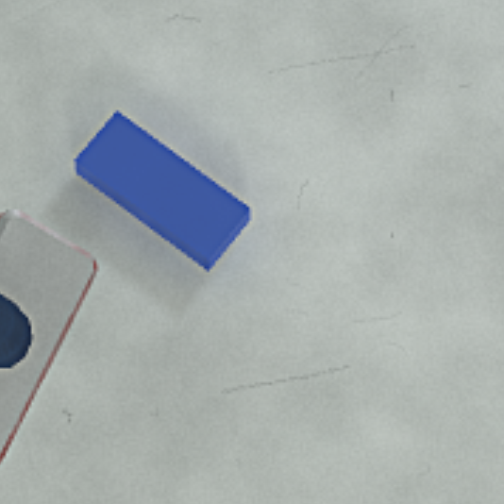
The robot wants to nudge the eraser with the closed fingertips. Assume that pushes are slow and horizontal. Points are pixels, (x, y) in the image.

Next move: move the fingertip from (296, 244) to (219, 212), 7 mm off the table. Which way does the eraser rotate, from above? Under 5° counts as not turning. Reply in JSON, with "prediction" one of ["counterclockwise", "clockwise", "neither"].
{"prediction": "neither"}
